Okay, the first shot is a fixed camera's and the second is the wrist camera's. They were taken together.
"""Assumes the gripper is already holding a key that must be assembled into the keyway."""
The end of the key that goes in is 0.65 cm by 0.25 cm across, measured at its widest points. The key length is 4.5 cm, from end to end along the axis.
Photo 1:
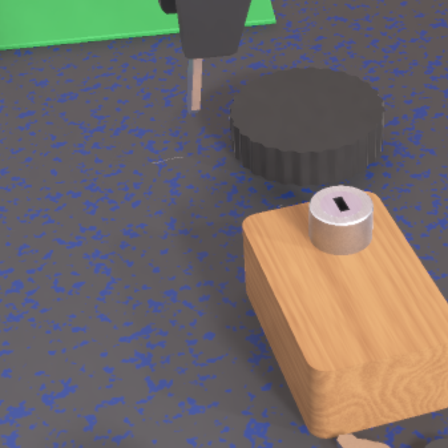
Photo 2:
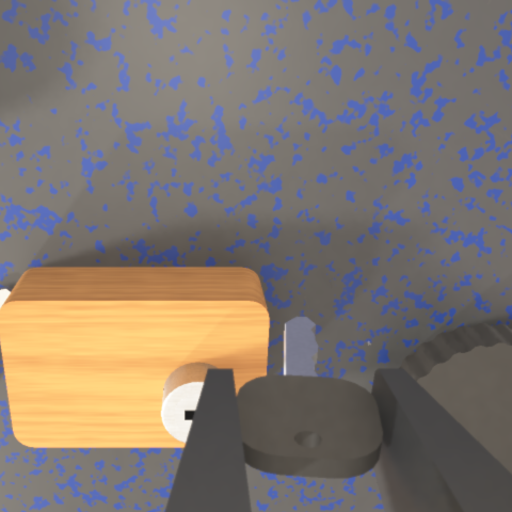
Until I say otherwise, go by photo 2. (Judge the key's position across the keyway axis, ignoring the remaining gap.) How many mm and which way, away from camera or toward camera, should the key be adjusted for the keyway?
34.5 mm away from the camera.

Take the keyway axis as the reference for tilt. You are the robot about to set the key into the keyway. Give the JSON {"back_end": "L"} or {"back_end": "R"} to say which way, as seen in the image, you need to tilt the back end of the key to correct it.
{"back_end": "R"}

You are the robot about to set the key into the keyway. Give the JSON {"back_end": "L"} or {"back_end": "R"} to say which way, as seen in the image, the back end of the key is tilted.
{"back_end": "L"}

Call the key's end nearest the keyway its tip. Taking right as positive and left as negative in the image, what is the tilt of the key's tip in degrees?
7°

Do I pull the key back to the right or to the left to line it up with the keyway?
left

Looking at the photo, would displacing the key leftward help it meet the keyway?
Yes

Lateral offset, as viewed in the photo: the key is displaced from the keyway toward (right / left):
Right

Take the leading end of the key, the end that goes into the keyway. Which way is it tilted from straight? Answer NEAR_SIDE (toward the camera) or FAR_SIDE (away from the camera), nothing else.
NEAR_SIDE

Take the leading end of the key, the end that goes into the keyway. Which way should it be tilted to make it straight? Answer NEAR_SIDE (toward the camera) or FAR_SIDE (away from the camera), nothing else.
FAR_SIDE
